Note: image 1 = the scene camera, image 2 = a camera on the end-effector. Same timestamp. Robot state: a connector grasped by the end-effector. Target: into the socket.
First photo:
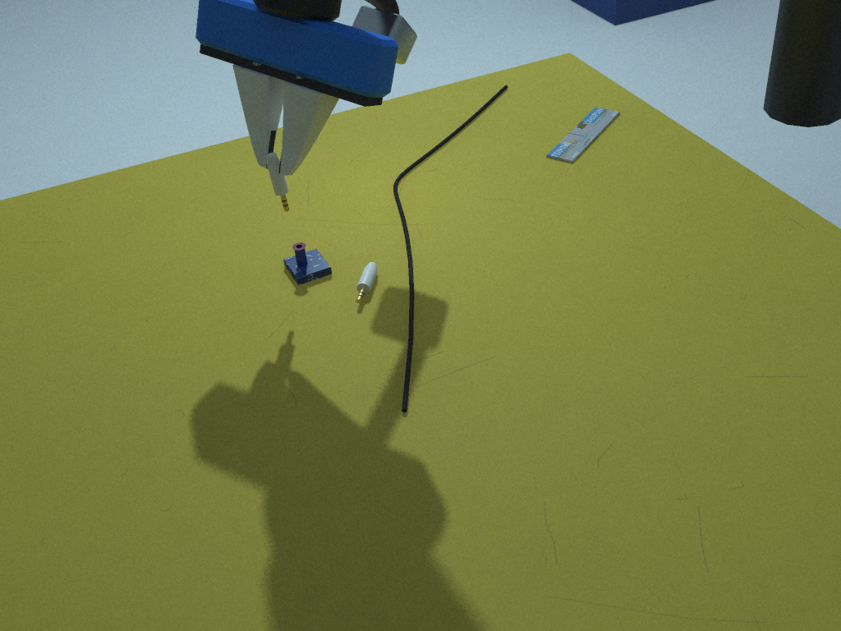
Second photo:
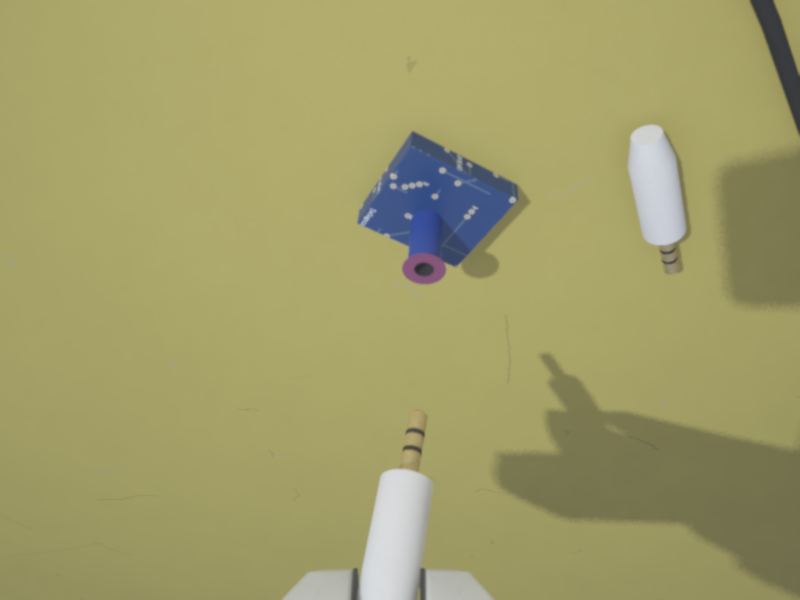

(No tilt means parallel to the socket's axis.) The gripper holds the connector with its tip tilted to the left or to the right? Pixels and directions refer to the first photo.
The tip is tilted to the right.

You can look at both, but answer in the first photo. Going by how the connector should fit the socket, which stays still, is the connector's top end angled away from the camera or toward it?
The top end is angled 4 degrees away from the camera.

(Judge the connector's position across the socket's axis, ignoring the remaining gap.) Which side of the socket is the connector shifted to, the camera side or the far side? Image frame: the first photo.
The camera side, 4.2 mm.

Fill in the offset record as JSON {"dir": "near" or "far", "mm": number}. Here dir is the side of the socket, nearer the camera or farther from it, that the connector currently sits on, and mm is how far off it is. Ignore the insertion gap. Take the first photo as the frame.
{"dir": "near", "mm": 4.2}

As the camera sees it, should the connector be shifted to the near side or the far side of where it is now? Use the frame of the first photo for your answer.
the far side

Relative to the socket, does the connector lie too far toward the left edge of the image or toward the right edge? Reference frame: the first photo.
It lies too far toward the left edge.
